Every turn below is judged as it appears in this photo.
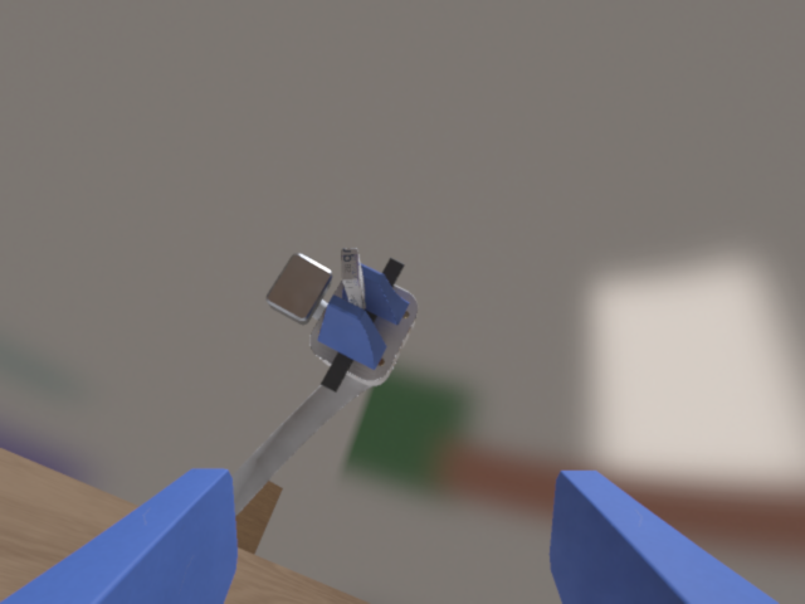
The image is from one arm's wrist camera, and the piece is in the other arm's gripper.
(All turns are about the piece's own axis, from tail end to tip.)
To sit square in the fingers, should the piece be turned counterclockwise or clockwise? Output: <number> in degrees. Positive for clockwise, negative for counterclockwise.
+30.9
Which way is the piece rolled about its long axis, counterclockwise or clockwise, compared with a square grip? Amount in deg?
30.9 degrees counterclockwise
